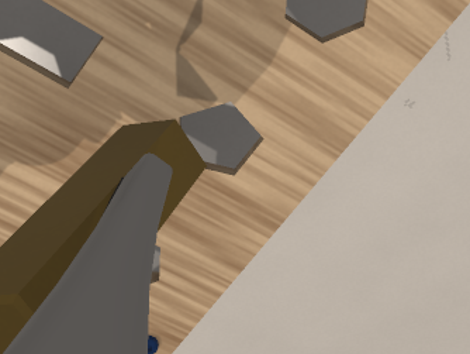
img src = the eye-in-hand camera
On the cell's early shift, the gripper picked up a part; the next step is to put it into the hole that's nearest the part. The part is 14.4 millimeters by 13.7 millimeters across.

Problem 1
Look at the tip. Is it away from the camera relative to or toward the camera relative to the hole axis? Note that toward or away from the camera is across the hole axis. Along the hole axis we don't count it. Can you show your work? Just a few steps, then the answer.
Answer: Tip at (162, 155), hole at (218, 139)
Gap along the axis ≈ 14.5 mm
Pushed straight in, it lands at (168, 111)
Its miss has a component of 22.8 px toward the camera
Scale that way ≈ 5.04 px/mm
Offset = 22.8 / 5.04 = 4.5 mm
Final answer: toward
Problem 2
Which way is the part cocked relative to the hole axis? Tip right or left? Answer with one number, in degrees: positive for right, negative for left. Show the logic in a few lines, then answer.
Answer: Tip at (162, 155)
30 mm back along its center line: (75, 256)
If it were straight, that would be at (145, 271)
The difference has a component of 72.0 px left
At about 8.01 px/mm, that's 72.0 / 8.01 = 9.0 mm
Its back end leans asin(9.0 / 30) = 17° that way, so its tip points right
Final answer: 17
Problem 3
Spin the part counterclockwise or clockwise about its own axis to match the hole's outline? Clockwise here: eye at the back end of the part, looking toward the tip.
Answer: counterclockwise
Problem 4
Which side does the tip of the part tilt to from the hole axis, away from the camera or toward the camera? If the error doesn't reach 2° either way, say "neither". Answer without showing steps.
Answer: neither
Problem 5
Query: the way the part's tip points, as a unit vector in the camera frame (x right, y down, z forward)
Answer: [0.13, -0.46, 0.88]
